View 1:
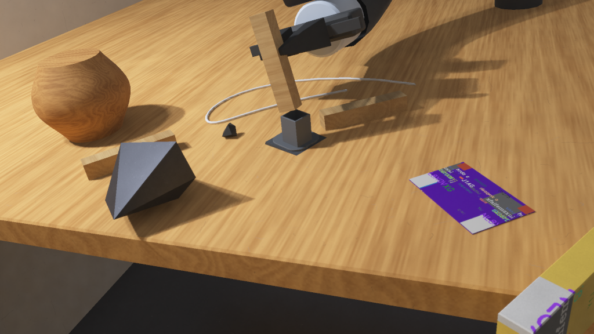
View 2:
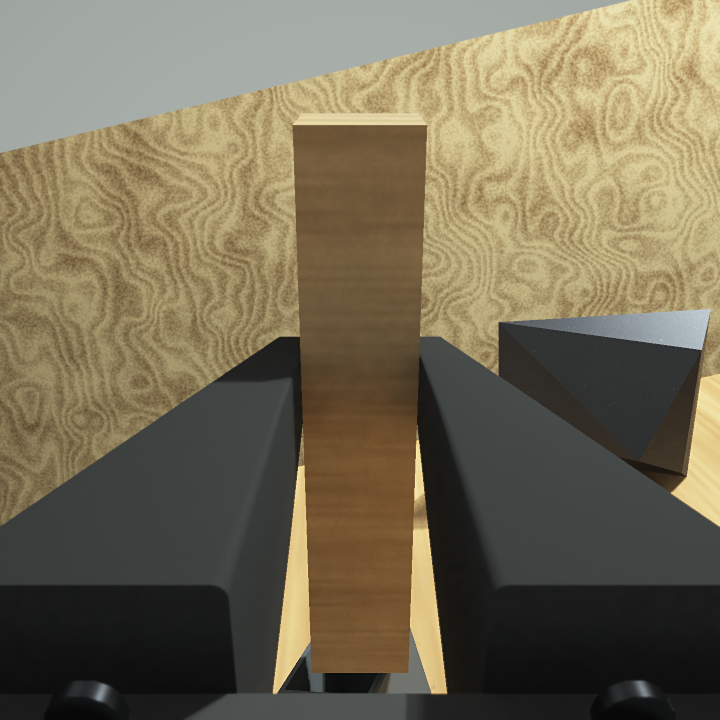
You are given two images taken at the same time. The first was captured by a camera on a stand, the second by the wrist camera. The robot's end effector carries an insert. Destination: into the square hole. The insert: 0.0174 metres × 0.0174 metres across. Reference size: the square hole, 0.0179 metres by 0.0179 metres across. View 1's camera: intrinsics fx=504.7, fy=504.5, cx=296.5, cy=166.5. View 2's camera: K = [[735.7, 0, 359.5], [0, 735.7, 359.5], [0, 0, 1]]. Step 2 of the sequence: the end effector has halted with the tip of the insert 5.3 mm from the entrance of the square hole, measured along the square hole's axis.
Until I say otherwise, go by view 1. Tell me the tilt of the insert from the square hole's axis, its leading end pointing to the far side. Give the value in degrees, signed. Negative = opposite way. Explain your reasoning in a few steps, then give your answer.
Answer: If it were straight, the insert would be seen about 64° from end-on
It's seen about 78° from end-on
Its back end leans 78 - 64 = 14° to the far side, so its leading end points to the near side
Final answer: -14
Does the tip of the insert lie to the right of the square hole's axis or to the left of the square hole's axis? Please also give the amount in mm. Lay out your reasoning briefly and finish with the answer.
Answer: Leading end at (290, 108), square hole at (295, 114)
Gap along the axis ≈ 5.3 mm
Pushed straight in, it lands at (291, 113)
Its miss has a component of 3.7 px left
Scale that way ≈ 1.01 px/mm
Offset = 3.7 / 1.01 = 3.7 mm
Final answer: left, 3.7 mm
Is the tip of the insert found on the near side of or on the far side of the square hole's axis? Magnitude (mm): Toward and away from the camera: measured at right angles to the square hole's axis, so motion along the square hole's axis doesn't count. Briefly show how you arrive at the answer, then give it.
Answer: View 1: leading end at (290, 108), square hole at (295, 114)
View 2: leading end at (359, 636), square hole at (343, 658)
Let g be the gap along the axis, d the offset away from view 1's camera, and s the offset to the right in view 1
s ≈ -3.7 mm
In view 1 it looks 6.4 mm out along the axis: 0.89 g + 0.45 d = 6.4
In view 2 it looks 2.5 mm out along the axis: 0.82 g - 0.57 d - 0.1 s = 2.5
Solving: g = 5.3 mm, d = 3.8 mm
Final answer: far side, 3.8 mm
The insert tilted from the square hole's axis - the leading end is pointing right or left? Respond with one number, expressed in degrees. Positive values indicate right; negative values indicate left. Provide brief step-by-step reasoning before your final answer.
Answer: Leading end at (290, 108)
50 mm back along its center line: (275, 59)
If it were straight, that would be at (286, 60)
The difference has a component of 10.8 px left
At about 1.06 px/mm, that's 10.8 / 1.06 = 10.2 mm
Its back end leans asin(10.2 / 50) = 12° that way, so its leading end points right
Final answer: 12
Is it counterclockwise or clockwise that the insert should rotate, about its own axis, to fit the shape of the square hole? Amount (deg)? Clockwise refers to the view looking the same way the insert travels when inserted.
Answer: clockwise, 22 degrees
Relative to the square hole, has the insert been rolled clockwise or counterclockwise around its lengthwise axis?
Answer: counterclockwise
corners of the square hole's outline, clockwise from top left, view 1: (282, 115), (295, 109), (308, 114), (295, 120)
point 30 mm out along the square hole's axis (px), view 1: (292, 86)
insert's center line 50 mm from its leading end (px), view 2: (359, 402)
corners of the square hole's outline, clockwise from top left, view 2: (323, 627), (400, 629), (366, 695), (284, 689)
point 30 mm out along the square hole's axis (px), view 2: (296, 526)
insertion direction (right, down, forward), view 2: [0.29, 0.92, 0.26]
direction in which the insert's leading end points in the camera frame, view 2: [0.00, 0.92, 0.40]
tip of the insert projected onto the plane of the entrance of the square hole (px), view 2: (367, 659)
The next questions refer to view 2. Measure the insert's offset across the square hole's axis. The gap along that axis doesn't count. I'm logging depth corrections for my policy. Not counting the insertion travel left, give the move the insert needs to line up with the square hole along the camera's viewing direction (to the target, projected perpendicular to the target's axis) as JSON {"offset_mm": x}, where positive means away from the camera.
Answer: {"offset_mm": 3.1}
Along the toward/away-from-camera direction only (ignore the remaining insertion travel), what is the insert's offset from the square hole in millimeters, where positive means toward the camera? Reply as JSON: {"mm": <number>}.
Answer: {"mm": 3.1}
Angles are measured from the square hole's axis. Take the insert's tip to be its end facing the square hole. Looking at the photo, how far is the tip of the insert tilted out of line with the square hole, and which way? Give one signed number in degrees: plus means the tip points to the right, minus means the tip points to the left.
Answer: -14°
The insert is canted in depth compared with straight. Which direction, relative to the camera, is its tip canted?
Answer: Away from the camera
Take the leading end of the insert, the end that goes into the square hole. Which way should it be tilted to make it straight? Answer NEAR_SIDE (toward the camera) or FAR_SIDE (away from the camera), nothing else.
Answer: NEAR_SIDE
